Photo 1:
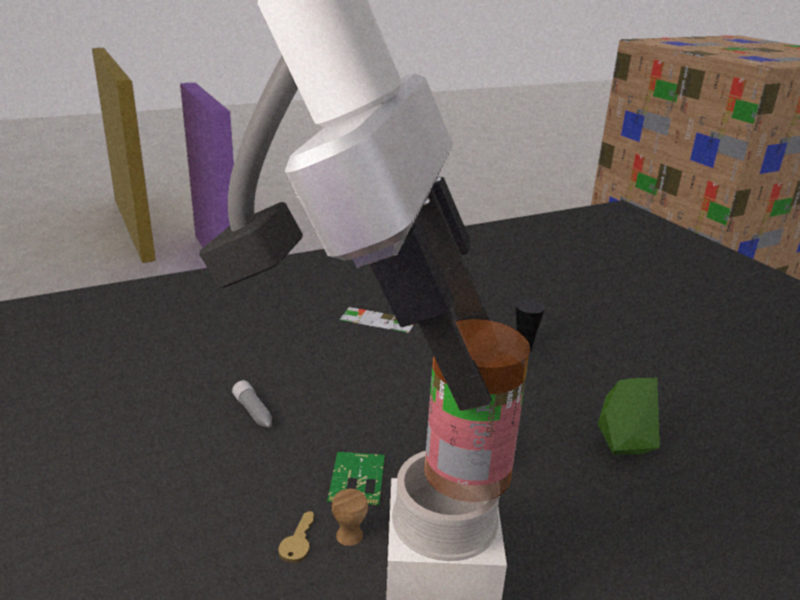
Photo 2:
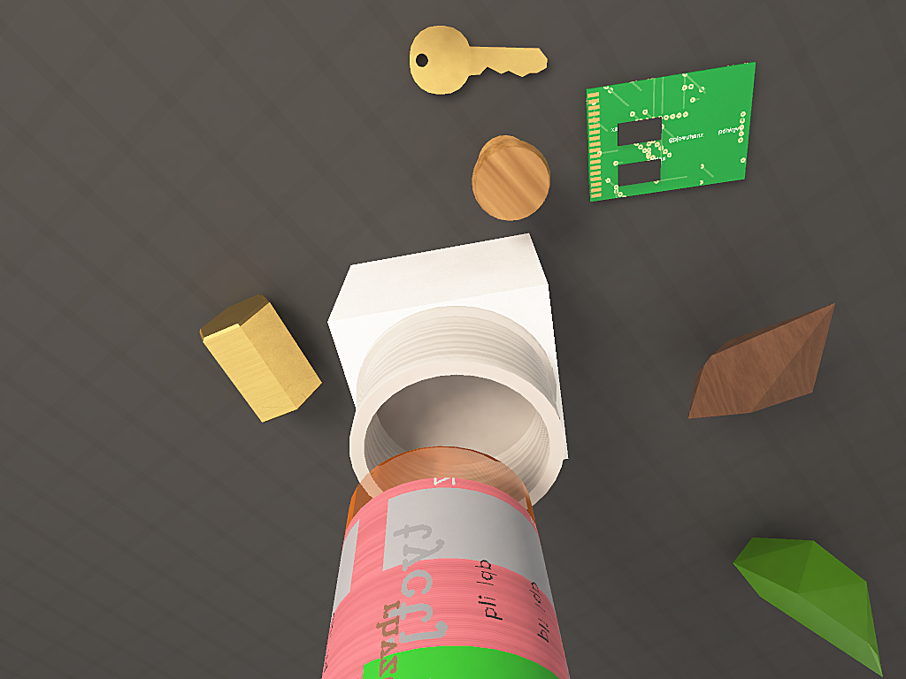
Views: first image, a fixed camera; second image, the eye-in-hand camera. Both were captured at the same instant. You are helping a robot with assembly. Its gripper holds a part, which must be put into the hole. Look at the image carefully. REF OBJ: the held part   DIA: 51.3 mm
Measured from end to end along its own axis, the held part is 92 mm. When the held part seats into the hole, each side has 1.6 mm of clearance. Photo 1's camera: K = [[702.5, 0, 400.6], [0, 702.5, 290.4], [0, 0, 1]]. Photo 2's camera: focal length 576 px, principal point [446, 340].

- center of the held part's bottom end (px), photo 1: [467, 474]
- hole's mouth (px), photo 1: [448, 482]
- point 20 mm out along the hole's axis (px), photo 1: [450, 456]
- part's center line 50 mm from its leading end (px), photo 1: [475, 404]
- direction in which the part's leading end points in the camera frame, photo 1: [-0.05, 0.91, 0.42]
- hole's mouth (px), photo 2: [456, 453]
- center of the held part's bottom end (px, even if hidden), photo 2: [440, 512]
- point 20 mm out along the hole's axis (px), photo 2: [457, 503]
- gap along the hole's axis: 12 mm
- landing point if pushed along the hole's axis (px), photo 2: [441, 481]
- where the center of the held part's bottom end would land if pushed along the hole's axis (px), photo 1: [465, 490]

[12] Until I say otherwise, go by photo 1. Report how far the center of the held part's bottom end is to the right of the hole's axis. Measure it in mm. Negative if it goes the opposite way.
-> 11

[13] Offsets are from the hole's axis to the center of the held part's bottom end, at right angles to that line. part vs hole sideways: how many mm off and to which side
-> 11 mm, right

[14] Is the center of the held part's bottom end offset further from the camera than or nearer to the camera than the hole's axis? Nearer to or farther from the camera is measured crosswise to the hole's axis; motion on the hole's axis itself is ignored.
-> nearer

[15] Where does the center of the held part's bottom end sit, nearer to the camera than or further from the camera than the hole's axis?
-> nearer

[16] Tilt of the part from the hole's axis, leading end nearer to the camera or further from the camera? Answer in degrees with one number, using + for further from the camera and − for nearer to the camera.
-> -2.2

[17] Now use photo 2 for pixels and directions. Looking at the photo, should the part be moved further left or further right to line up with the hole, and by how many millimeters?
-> Further right, 5 mm

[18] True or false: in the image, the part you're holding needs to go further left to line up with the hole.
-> False
